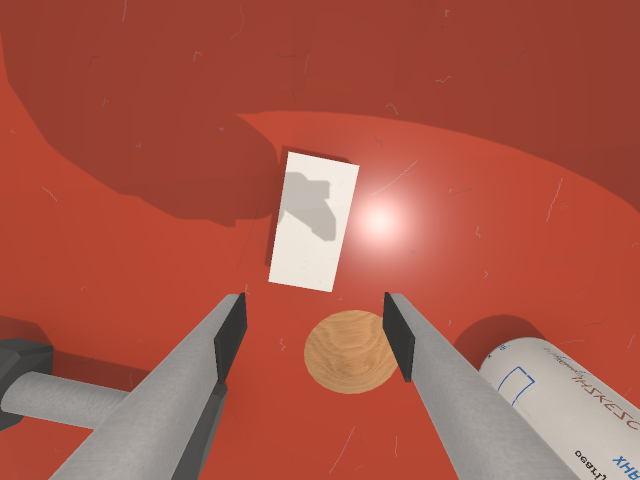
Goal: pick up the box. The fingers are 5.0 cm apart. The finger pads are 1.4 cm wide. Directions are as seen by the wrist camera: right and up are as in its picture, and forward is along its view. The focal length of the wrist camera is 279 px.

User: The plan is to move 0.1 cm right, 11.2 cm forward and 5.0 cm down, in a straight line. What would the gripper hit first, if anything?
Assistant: The cone
